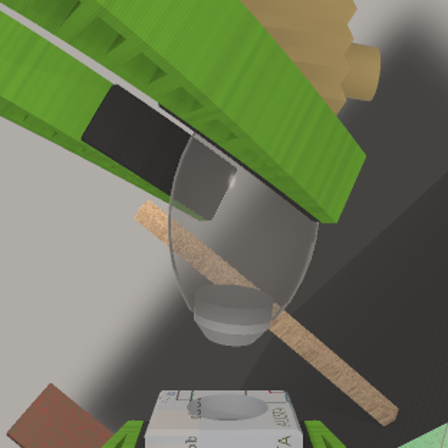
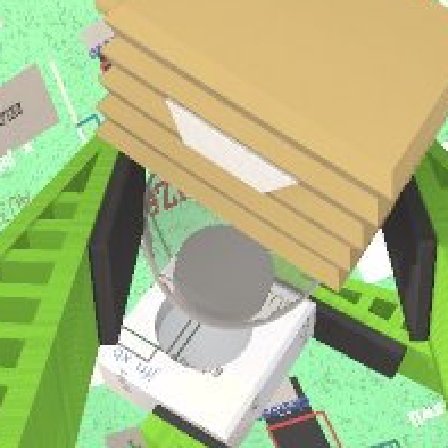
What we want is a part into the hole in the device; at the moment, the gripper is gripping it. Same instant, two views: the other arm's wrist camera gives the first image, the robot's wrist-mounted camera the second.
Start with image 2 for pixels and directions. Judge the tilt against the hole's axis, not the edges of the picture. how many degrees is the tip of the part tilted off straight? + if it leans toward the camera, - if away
-1.8°
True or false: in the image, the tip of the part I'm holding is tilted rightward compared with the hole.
False
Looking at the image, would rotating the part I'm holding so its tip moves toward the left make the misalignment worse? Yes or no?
Yes
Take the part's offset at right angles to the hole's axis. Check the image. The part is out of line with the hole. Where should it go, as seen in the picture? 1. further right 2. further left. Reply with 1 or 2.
2
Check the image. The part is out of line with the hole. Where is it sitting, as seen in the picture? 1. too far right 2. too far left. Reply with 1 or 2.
1
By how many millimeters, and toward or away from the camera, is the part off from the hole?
2 mm toward the camera.
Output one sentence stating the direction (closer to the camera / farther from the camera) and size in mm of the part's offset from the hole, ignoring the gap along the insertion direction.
The part is 2 mm closer to the camera.
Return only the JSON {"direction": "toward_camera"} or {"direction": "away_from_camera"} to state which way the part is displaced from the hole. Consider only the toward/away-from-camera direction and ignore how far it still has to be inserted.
{"direction": "toward_camera"}
